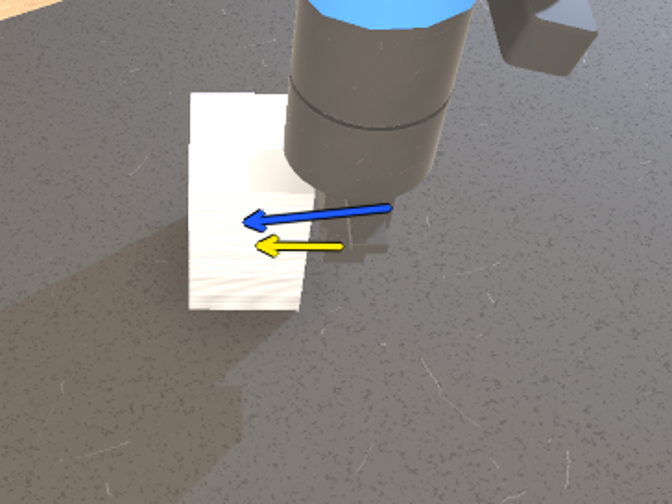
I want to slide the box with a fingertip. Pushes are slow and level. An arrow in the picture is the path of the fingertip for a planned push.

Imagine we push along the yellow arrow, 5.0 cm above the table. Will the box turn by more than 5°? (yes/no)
yes
